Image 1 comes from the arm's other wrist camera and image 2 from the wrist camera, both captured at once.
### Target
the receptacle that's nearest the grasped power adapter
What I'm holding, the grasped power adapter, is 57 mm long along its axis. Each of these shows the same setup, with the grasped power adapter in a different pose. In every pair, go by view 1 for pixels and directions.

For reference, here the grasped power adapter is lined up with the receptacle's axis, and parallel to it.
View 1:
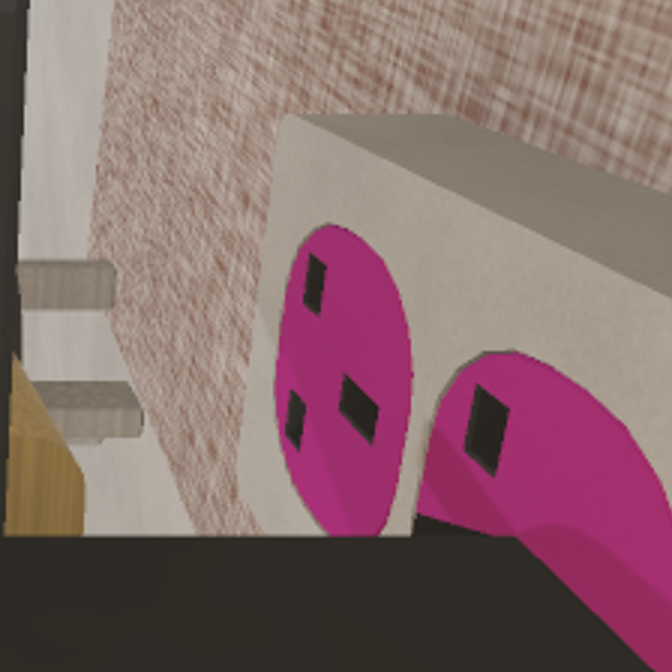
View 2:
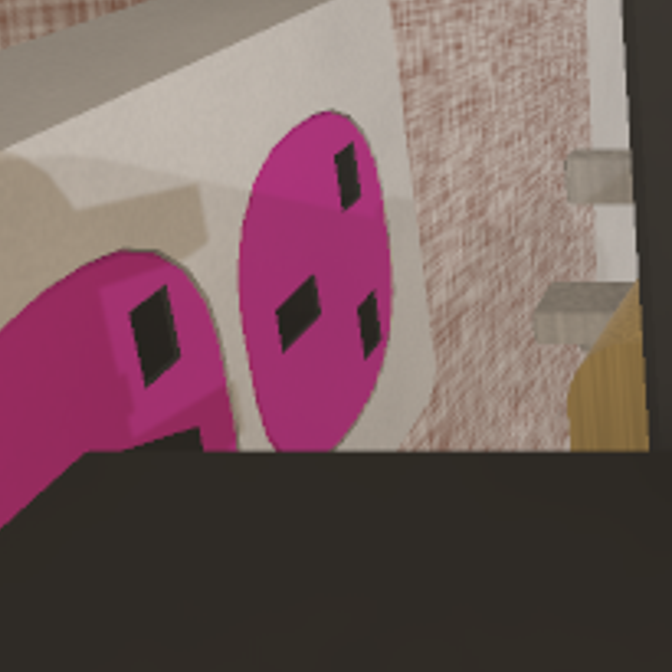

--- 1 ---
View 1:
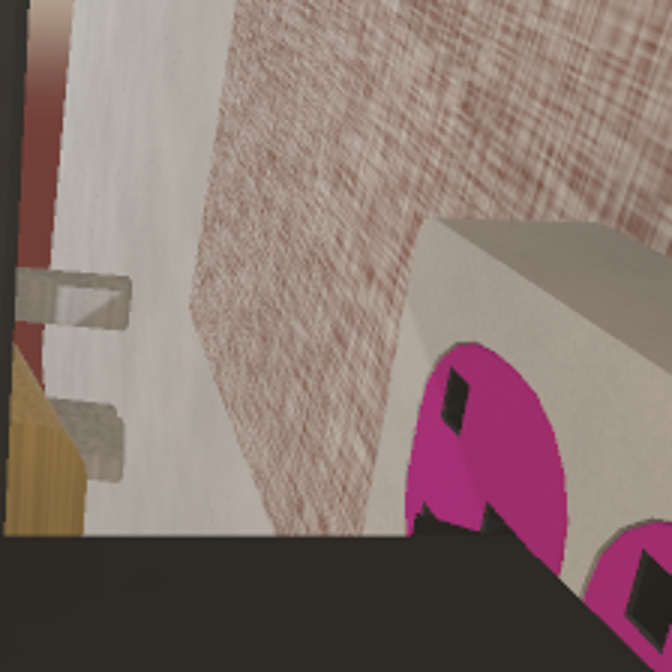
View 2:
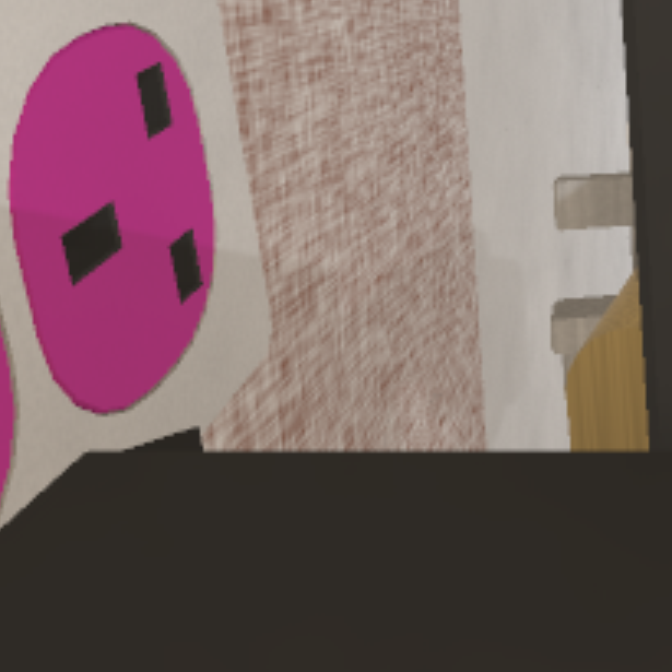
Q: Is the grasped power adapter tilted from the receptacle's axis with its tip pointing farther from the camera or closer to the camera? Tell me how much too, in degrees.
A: 6 degrees closer
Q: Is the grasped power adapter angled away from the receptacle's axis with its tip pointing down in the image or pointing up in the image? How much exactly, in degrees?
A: 4 degrees down
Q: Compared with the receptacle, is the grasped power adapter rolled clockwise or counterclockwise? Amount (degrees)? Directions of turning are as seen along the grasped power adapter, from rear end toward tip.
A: 11 degrees clockwise

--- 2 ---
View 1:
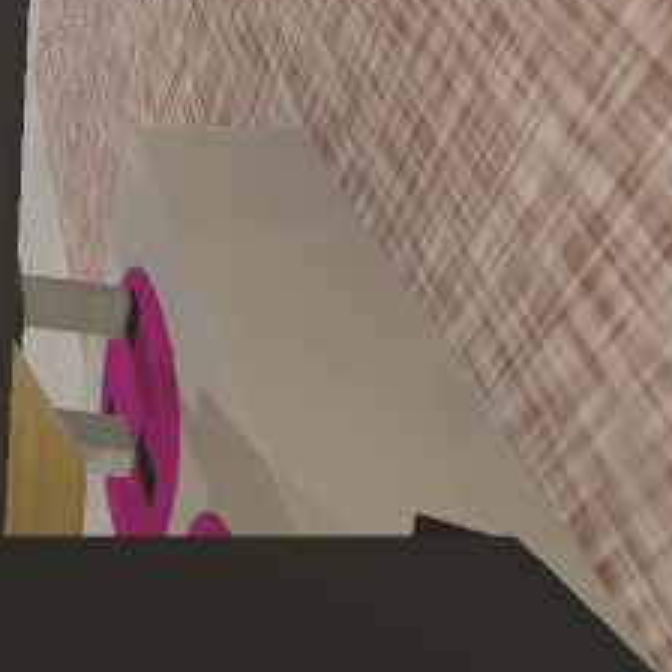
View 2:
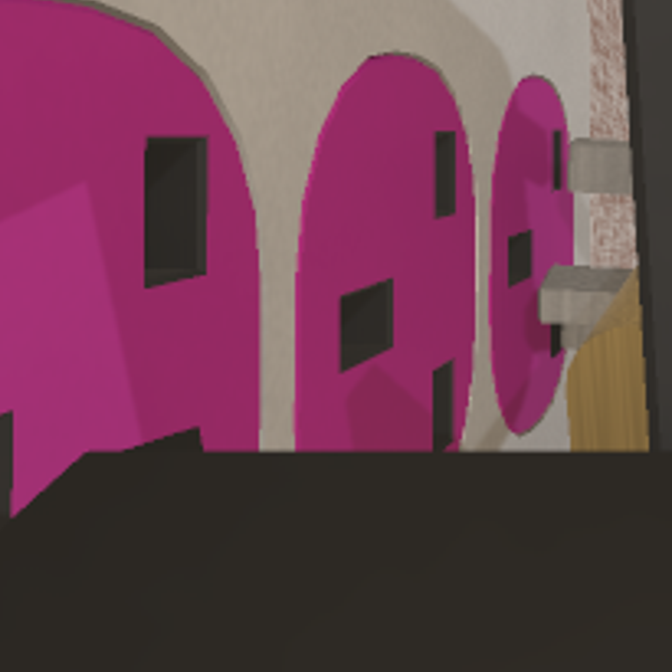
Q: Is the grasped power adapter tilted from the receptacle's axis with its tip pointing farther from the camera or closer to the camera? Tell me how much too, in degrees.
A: 1 degree closer
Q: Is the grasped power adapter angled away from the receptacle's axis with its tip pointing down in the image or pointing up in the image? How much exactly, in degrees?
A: 6 degrees down
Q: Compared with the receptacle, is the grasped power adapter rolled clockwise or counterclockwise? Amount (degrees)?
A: 13 degrees counterclockwise

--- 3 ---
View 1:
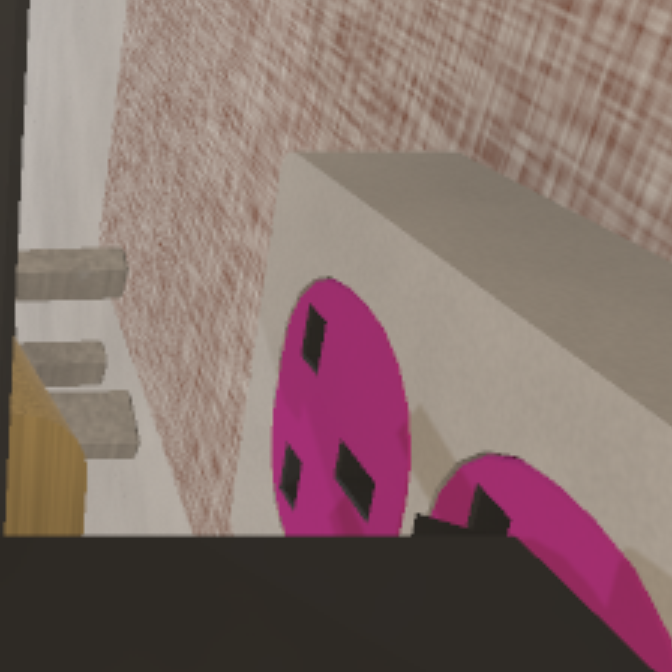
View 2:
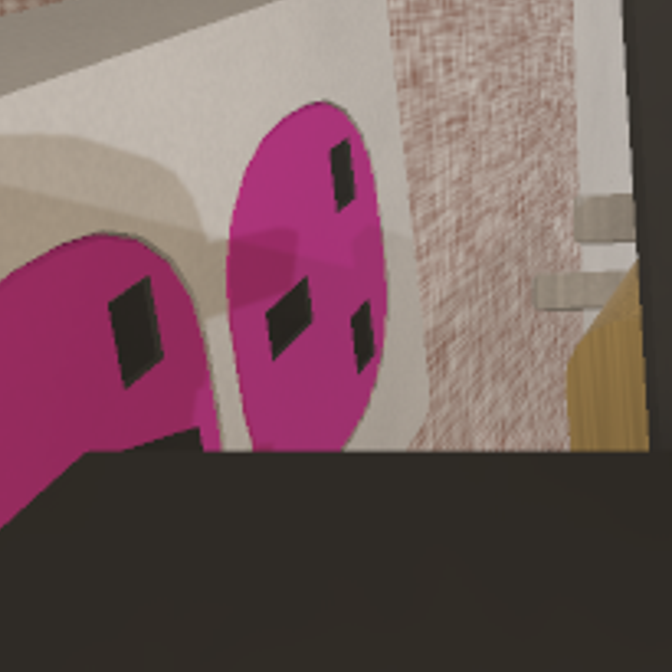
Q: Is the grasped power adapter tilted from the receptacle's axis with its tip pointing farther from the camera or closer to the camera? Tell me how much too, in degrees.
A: 1 degree closer
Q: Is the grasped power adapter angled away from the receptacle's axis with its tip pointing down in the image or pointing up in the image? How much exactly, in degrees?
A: 2 degrees up
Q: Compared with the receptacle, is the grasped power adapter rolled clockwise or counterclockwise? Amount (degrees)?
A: 28 degrees clockwise

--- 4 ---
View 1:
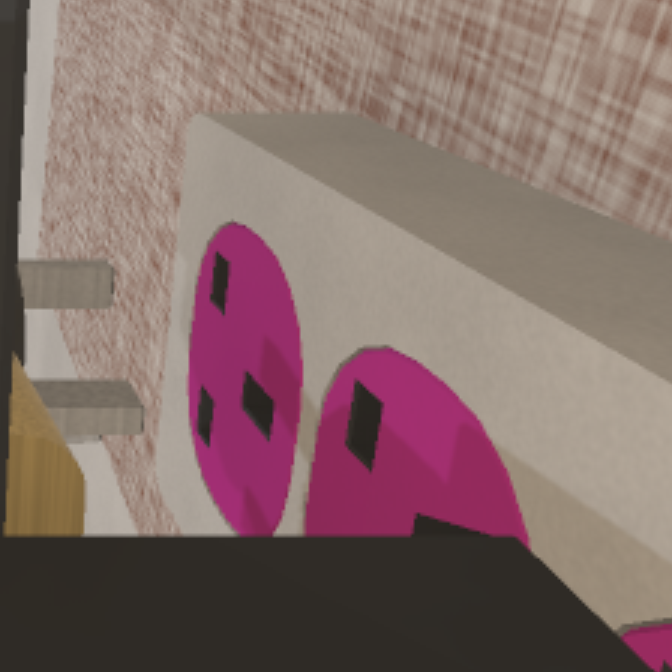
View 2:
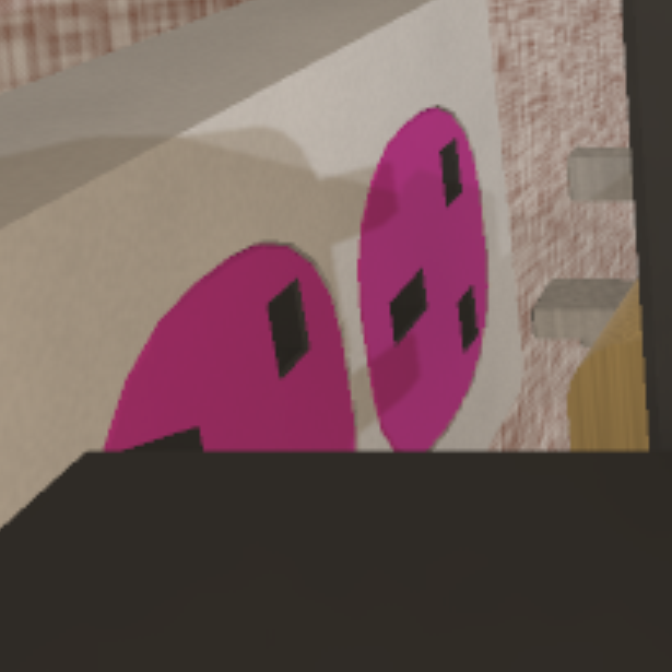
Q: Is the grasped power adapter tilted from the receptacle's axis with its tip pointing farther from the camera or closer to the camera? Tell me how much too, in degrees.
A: 0 degrees
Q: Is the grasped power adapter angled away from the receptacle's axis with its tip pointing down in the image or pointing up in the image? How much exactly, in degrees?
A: 0 degrees
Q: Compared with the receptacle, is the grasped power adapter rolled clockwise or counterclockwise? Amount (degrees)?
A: 0 degrees

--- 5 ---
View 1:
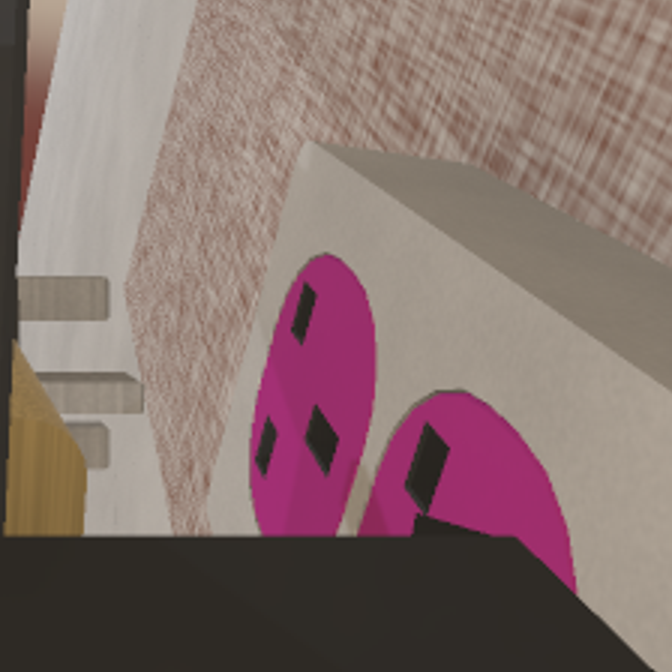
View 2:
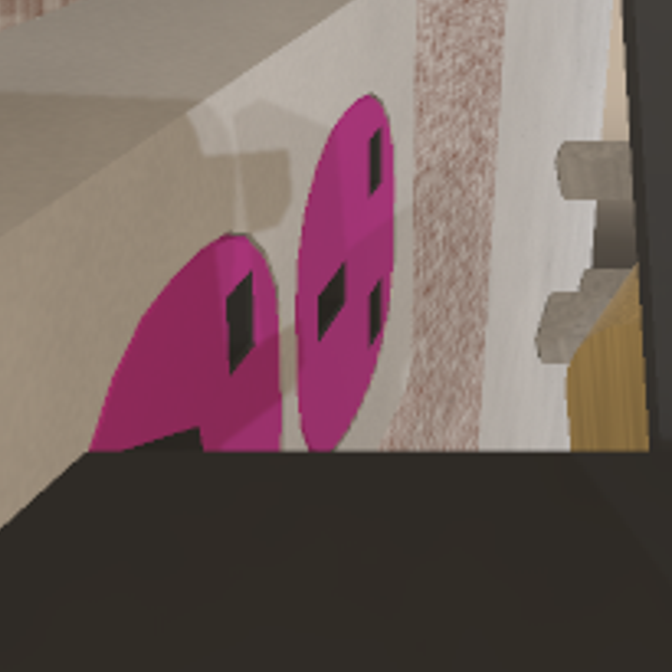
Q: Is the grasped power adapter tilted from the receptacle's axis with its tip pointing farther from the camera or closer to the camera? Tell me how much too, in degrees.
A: 3 degrees farther
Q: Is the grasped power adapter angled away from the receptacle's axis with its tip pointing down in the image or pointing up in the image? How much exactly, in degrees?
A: 9 degrees up
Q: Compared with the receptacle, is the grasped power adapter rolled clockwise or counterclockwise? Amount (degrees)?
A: 17 degrees counterclockwise
